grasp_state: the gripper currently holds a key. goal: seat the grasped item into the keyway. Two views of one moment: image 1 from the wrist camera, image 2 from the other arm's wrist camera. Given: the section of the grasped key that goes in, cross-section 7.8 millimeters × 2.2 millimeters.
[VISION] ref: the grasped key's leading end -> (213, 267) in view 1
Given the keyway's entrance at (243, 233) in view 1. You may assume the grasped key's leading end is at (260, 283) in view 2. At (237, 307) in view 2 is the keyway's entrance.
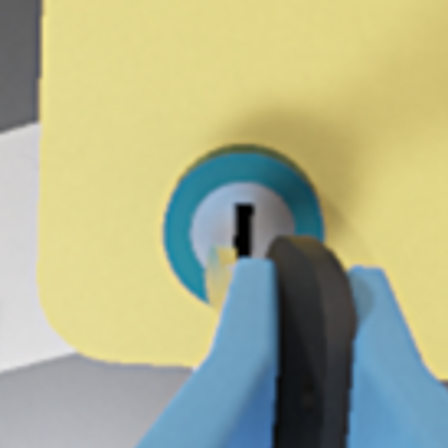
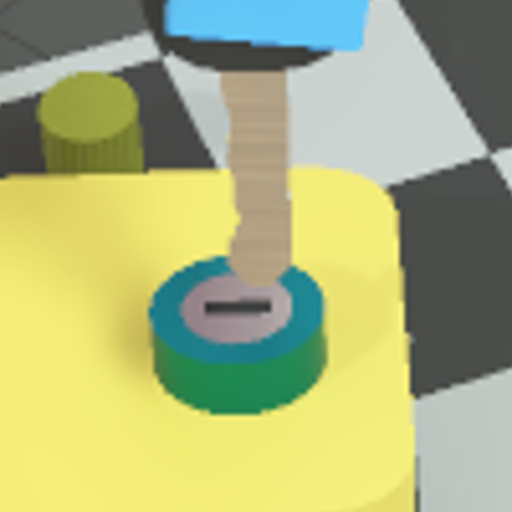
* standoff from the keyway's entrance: 0.66 cm
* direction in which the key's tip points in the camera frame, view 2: [0.01, 0.91, 0.43]
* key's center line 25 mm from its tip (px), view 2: (254, 87)
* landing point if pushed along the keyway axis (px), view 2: (262, 325)
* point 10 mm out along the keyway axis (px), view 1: (242, 250)
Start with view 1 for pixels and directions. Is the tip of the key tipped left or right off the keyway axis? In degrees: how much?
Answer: left, 14.8 degrees
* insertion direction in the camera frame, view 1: [0.05, -0.11, 0.99]
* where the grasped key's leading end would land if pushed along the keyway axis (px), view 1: (215, 255)
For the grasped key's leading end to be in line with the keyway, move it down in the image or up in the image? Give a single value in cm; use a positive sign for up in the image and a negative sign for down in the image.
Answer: 0.30
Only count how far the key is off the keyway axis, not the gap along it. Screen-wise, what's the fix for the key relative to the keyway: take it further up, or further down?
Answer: Take it further up on the screen.
